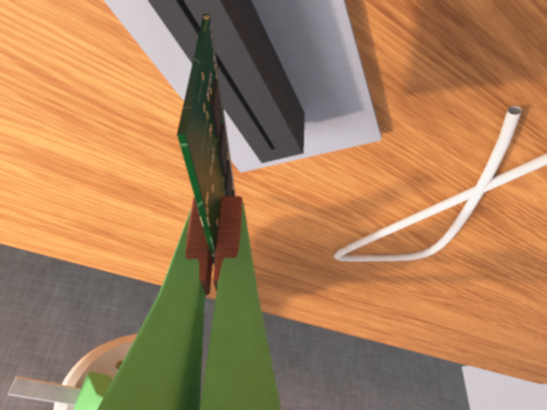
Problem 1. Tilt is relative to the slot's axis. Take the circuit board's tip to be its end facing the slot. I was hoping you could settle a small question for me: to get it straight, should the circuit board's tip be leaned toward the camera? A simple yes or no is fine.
Yes
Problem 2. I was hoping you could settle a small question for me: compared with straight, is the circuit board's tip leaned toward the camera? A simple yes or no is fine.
No
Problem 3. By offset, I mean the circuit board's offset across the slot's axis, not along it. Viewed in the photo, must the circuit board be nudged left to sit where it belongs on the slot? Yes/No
Yes
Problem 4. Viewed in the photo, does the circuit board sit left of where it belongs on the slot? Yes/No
No
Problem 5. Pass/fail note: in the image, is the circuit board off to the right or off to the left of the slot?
Off to the right
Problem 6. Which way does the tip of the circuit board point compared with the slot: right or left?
Left
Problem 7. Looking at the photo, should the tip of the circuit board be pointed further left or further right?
It should be pointed further right.
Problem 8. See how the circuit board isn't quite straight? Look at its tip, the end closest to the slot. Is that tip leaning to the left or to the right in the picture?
Left
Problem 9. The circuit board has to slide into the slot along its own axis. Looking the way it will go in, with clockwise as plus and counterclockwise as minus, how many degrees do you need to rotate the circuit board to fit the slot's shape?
-23°
